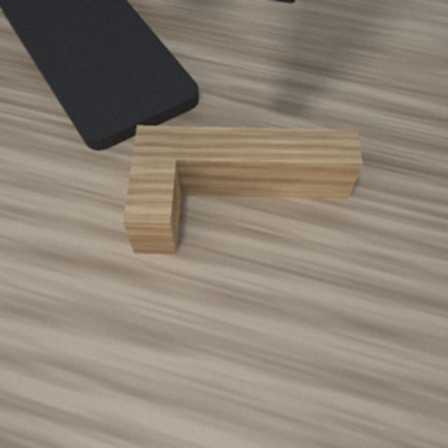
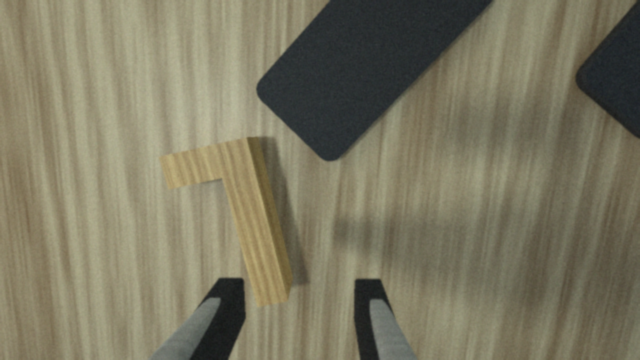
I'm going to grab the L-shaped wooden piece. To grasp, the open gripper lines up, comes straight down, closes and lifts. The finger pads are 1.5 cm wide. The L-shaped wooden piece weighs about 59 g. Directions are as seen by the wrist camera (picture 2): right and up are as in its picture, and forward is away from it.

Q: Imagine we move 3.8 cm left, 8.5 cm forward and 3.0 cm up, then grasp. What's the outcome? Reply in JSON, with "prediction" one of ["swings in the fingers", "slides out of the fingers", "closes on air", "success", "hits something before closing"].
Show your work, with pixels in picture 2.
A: Open fingertips: [222, 204] and [283, 204]
Their height above the table: 1.9 cm
Way in: clear.
The fingers overlap it by 1.3 cm from their tips.
Width at the pads: 2.4 cm
Once gripped, the pads press on it head-on.
Weight: about 59 g
Center of mass: [244, 206], 0.7 cm horizontally from the middle of where it's gripped
The pads can hold that.
Answer: {"prediction": "success"}

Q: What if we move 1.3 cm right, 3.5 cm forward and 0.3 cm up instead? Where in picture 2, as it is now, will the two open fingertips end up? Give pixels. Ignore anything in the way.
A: [289, 263] and [371, 264]
